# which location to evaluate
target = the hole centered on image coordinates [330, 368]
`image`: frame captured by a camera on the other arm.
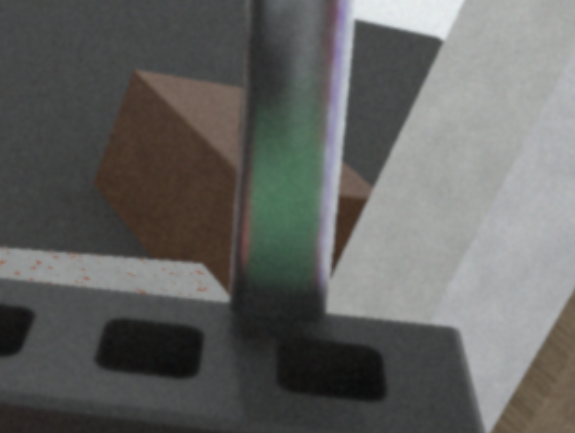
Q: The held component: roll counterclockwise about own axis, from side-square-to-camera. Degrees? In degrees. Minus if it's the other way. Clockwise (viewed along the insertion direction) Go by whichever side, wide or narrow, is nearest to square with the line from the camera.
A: 1
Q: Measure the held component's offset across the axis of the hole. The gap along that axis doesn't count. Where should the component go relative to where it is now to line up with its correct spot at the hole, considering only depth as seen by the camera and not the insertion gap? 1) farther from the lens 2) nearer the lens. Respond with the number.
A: 2
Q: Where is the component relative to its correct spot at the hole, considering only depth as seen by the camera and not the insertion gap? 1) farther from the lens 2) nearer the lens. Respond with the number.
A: 1
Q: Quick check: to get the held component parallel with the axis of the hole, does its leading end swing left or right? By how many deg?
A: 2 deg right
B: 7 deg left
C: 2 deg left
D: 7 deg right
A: C
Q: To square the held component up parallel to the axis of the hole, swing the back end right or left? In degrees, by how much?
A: 2 deg right
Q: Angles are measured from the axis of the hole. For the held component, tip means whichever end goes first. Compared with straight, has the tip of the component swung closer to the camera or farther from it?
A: closer
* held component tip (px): (277, 300)
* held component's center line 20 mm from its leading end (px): (289, 131)
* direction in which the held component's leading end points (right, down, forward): [0.01, 0.92, 0.38]
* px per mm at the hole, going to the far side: 5.1
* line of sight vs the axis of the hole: 58 deg
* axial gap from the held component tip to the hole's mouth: 1.5 mm
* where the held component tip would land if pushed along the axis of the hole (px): (275, 311)
